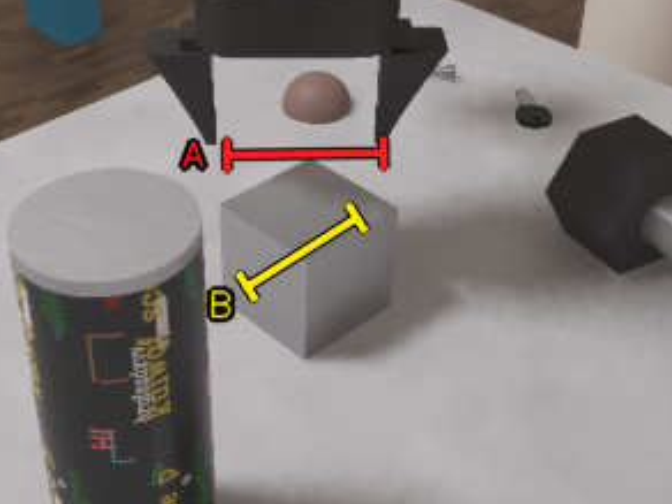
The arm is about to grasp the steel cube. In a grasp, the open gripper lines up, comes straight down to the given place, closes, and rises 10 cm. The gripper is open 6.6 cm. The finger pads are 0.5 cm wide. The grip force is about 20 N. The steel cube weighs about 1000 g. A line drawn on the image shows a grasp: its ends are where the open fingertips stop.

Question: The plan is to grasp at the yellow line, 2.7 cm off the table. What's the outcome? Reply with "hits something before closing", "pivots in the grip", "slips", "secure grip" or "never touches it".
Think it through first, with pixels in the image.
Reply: Open fingertips: (247, 286) and (356, 217)
Way in: clear.
The fingers overlap it by 2.4 cm from their tips.
Width at the pads: 5.1 cm
Once gripped, the pads press on it head-on.
Weight: about 1000 g
Center of mass: (307, 256), 0.2 cm horizontally from the middle of where it's gripped
The pads can hold that.
Answer: secure grip
